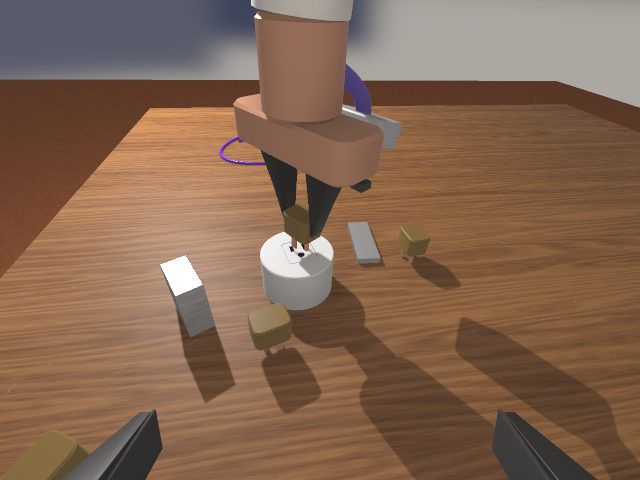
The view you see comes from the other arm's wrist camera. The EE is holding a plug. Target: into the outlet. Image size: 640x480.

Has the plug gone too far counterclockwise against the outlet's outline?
Yes
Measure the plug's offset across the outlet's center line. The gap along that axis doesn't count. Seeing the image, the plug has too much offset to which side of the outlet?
The right
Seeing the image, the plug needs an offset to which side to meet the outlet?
The left
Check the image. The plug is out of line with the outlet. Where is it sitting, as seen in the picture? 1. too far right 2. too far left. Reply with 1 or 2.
1
